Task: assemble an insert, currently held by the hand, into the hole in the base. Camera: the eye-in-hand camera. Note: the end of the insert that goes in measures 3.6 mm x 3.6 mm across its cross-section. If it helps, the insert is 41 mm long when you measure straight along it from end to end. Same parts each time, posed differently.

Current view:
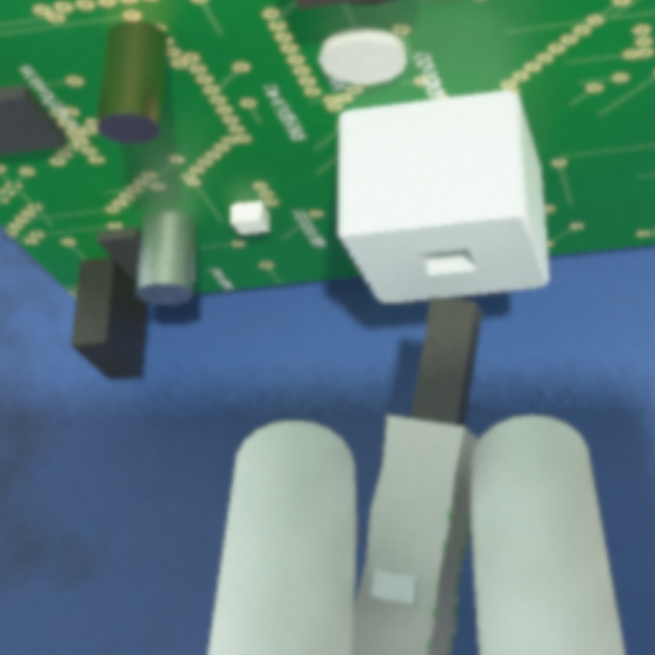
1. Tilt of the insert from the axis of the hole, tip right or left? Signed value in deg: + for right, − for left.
+12

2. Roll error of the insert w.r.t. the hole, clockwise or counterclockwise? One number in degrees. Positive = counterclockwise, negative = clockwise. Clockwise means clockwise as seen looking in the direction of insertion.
-1
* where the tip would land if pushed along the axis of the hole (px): [455, 256]

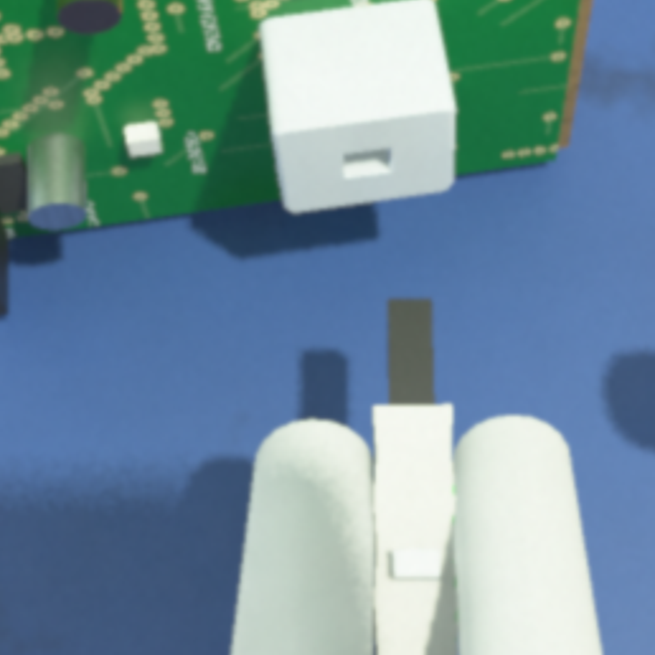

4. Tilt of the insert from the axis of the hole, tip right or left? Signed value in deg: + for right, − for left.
+8

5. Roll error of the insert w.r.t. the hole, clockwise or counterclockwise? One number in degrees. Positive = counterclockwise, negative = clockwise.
-2
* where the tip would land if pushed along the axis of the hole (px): [387, 173]
